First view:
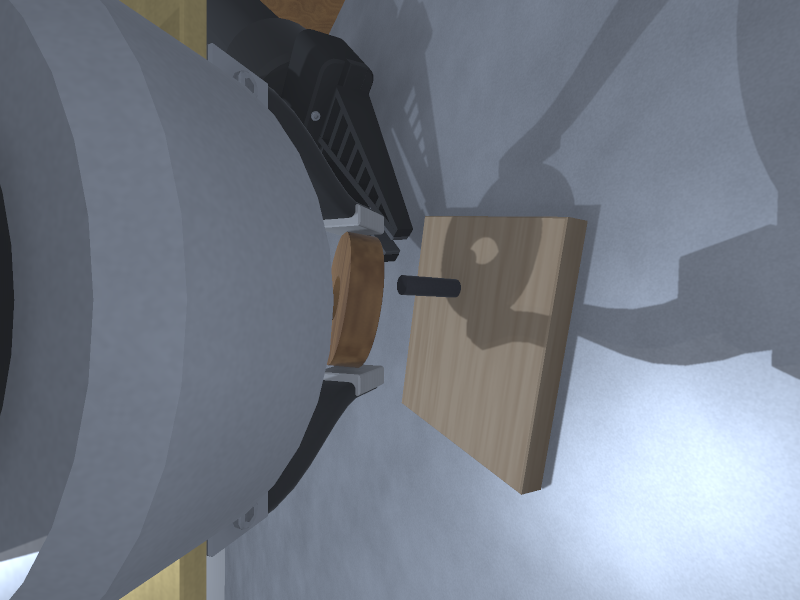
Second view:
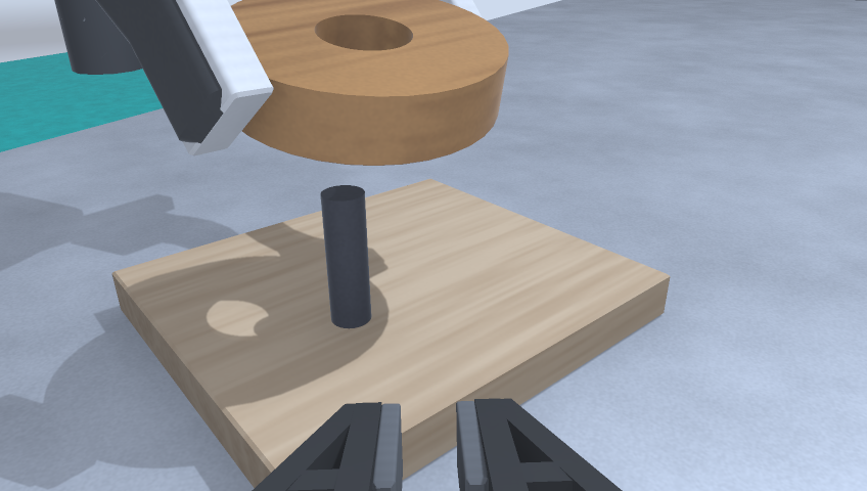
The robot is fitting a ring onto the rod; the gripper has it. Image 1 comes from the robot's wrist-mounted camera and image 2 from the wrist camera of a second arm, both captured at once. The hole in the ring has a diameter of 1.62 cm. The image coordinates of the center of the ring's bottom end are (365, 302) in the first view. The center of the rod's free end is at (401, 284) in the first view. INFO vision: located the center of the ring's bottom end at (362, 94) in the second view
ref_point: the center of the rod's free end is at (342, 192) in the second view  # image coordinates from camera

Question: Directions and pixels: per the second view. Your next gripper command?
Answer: Swing the ring's tail end 4° left and 13° away from the camera, pivoting on its leading end. Move the ring 4.5 mm left and 5.8 mm towards the camera. Then push it straight on.
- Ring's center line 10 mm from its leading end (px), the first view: (338, 298)
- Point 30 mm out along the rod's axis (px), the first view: (328, 280)
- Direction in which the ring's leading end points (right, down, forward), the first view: [0.94, 0.14, 0.30]
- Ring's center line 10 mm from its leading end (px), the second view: (364, 38)
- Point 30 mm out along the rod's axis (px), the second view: (330, 14)
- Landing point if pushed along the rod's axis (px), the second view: (366, 180)
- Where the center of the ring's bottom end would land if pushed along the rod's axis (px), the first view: (402, 303)

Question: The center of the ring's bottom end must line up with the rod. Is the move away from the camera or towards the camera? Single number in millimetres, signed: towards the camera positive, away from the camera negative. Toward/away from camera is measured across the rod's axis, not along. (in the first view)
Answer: -1.5
